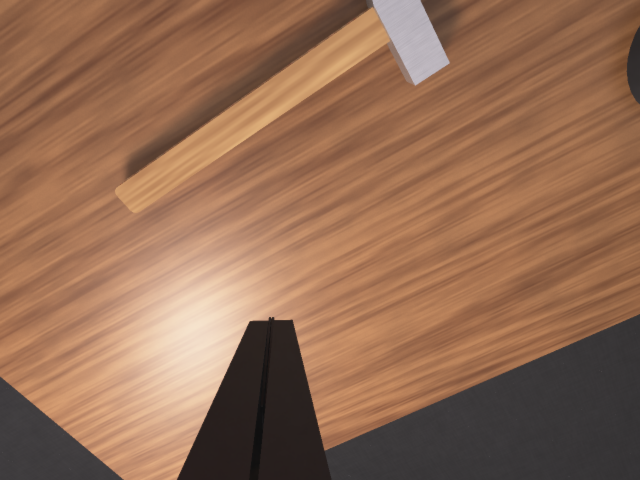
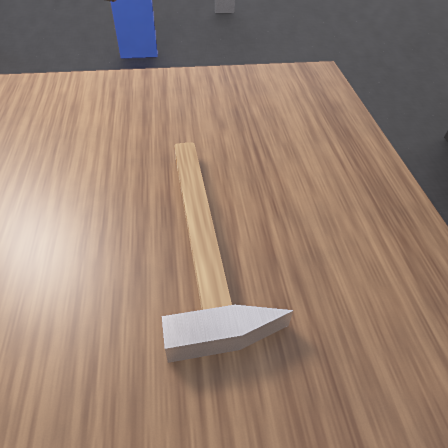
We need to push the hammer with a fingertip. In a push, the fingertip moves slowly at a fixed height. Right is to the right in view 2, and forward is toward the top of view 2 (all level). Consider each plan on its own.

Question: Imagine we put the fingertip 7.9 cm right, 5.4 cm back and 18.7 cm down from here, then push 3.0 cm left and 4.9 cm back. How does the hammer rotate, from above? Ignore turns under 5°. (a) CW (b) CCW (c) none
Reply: b

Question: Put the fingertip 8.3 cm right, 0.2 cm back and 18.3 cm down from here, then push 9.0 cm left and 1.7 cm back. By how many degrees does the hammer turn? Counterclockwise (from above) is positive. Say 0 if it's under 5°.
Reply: 41

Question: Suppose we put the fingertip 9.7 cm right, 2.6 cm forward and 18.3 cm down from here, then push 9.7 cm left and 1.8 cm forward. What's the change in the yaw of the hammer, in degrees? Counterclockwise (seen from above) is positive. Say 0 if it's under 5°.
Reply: 21

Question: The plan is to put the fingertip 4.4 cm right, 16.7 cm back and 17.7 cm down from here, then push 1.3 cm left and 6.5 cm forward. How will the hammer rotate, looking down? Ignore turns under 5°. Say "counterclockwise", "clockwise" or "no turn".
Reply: clockwise

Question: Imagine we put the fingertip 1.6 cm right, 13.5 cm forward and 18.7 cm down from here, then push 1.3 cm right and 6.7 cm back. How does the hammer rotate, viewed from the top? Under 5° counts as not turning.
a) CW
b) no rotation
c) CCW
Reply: b
